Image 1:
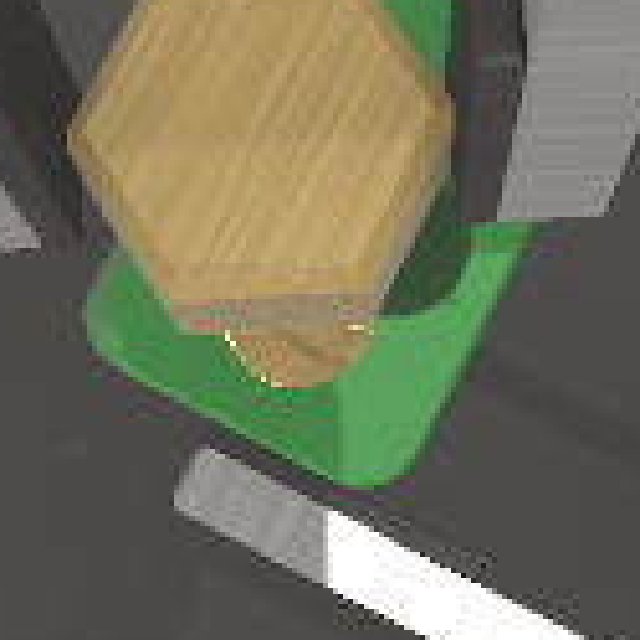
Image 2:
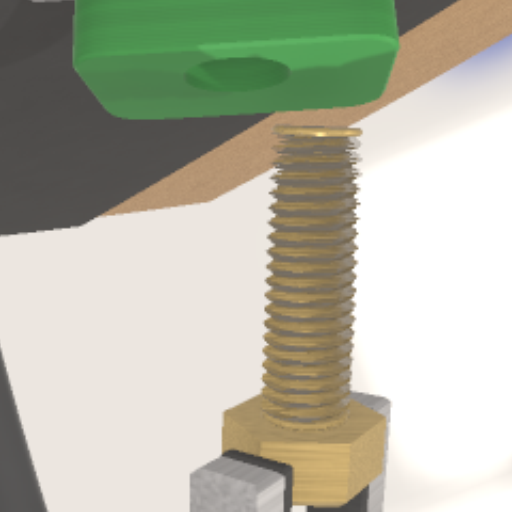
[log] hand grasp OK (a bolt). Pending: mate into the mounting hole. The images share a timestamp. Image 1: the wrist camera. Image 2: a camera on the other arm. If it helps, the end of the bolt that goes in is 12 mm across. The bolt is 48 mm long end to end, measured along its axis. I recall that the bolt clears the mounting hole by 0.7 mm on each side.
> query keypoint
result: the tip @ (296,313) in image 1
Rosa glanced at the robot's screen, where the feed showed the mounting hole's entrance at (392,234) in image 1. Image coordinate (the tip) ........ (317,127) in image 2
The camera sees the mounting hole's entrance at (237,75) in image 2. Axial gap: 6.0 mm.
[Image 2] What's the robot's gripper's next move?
Swing the bolt's tail end 6° to the right and 16° nearer to the camera, pivoting on its tip. Shift the bolt 9.7 mm to the left and 4.9 mm nearer to the camera. Then guide it straight in.
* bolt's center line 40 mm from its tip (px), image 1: (267,164)
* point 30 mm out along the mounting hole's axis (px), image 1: (486,222)
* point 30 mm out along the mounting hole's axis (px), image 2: (250,320)
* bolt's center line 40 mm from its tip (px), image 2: (304,423)
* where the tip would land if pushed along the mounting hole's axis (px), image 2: (314,82)
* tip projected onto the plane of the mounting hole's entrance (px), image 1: (285,312)
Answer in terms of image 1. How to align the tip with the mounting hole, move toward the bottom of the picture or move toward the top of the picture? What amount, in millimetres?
up, 6.3 mm
